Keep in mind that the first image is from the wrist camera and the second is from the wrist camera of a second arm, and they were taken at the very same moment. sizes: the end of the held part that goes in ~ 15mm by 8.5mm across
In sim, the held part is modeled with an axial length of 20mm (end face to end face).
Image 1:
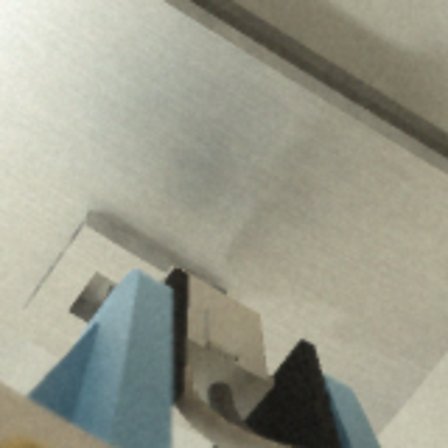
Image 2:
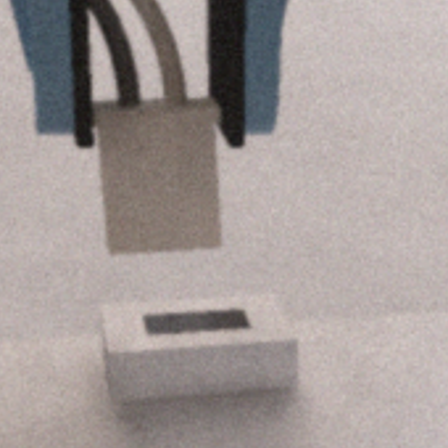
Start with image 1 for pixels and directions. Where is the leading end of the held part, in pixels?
(200, 310)

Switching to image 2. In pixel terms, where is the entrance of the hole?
(196, 321)

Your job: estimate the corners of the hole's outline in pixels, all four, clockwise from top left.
(141, 314), (243, 308), (252, 328), (147, 335)

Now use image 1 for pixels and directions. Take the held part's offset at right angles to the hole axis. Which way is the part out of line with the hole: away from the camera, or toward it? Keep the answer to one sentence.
It is out of line toward the camera.

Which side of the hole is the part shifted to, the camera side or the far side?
The camera side, 10.6 mm.

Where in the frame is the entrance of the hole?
(121, 315)

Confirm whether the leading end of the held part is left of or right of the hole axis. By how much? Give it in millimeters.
Right, 11.8 mm

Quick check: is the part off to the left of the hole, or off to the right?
It's off to the right.

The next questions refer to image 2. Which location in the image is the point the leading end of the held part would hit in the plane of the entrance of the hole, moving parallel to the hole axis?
(168, 359)

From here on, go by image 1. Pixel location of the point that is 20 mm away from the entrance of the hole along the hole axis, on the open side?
(109, 371)

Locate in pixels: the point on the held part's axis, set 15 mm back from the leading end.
(199, 362)

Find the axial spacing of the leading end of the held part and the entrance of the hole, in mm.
17.5 mm

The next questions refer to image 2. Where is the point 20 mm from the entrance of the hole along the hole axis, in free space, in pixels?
(192, 197)

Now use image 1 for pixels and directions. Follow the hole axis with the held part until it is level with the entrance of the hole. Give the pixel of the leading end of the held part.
(200, 265)

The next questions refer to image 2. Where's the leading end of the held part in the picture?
(163, 244)

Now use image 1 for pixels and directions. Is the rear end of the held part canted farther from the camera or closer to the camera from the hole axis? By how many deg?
Farther, 3°

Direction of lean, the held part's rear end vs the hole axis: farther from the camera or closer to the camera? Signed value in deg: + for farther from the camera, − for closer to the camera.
3

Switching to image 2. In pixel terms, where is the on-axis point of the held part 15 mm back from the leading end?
(156, 137)

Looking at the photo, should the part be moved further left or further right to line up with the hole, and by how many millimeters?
Further right, 4.2 mm

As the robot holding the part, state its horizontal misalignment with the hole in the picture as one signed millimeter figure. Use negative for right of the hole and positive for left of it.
+4.2 mm
